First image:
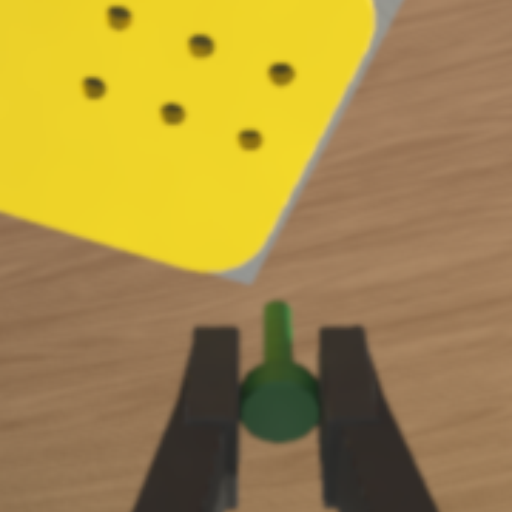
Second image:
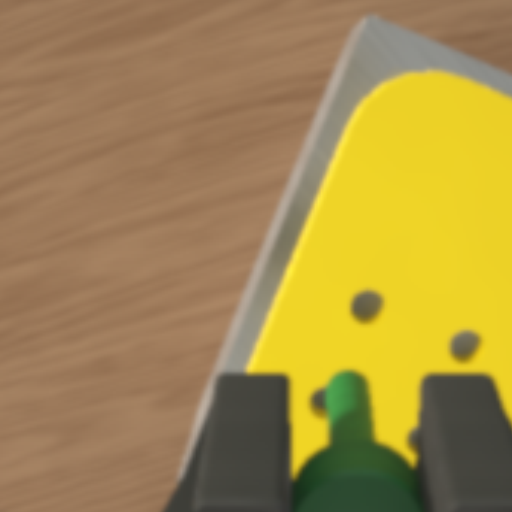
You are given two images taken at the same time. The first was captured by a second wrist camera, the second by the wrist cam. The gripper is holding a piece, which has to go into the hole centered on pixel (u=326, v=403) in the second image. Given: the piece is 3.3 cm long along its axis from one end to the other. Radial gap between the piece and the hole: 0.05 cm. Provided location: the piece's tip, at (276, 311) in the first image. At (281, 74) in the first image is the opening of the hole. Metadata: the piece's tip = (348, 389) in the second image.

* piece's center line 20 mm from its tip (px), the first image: (278, 369)

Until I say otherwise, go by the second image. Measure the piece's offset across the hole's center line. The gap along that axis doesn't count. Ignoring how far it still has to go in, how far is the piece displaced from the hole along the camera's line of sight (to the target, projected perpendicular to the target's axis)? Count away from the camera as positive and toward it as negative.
-21.4 mm
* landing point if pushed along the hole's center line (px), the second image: (335, 296)
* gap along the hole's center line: 60.7 mm

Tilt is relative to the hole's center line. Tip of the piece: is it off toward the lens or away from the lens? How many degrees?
Toward the lens, 10°

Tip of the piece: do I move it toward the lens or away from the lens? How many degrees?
Away from the lens, 10°
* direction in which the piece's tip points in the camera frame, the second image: [0.01, -0.49, 0.87]
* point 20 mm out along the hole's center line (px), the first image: (282, 118)
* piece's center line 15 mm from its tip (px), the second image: (352, 444)
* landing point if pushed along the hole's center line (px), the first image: (274, 146)

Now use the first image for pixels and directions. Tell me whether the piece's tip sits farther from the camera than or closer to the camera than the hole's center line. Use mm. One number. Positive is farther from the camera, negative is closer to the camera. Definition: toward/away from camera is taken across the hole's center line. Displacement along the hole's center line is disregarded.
21.6

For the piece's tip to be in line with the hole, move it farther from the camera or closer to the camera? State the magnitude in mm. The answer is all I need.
21.6 mm closer
